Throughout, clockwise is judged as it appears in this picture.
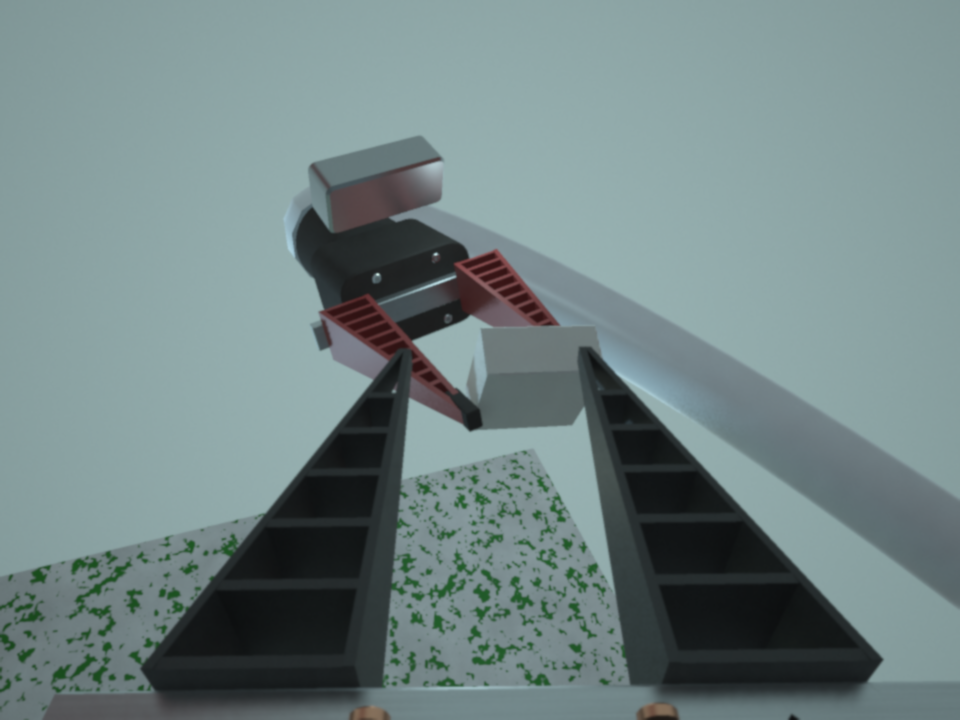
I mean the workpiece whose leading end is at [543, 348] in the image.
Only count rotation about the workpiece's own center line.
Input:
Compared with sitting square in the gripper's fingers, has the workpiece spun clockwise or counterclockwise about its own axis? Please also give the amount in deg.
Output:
clockwise, 23 degrees
